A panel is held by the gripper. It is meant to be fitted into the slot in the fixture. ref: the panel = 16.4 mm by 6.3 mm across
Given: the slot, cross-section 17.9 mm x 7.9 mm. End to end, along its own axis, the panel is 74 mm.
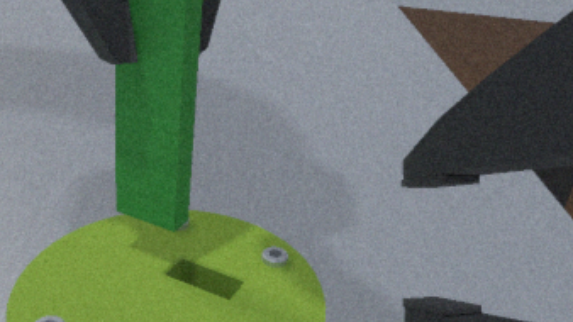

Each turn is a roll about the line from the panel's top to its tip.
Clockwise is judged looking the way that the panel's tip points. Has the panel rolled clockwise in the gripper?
no
